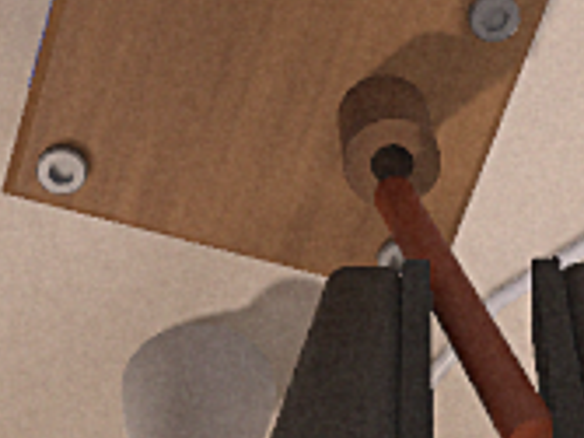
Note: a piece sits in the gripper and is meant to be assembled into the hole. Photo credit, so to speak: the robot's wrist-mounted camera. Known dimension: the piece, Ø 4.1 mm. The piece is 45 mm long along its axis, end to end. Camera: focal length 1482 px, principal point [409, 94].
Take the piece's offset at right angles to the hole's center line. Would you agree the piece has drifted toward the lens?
No

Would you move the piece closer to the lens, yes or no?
Yes

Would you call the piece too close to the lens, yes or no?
No

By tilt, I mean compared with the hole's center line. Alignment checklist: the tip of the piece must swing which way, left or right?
right

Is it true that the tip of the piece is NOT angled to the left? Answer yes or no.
no
